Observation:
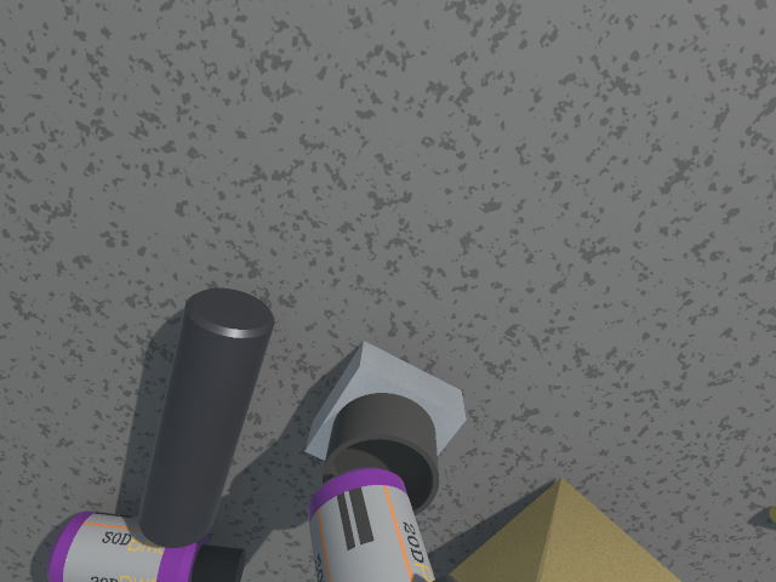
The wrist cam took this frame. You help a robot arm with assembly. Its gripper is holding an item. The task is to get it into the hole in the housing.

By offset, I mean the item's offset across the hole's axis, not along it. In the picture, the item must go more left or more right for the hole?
More right
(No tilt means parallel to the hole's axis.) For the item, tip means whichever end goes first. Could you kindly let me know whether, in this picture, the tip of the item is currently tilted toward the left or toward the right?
The tip is tilted toward the left.
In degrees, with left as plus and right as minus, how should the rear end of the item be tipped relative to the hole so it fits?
+17.9°
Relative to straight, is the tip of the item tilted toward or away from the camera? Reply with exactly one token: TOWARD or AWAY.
TOWARD
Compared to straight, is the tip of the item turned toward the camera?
Yes
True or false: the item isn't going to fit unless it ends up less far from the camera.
True
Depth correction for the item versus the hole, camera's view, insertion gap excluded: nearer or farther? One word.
nearer
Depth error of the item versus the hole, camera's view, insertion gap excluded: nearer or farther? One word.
farther
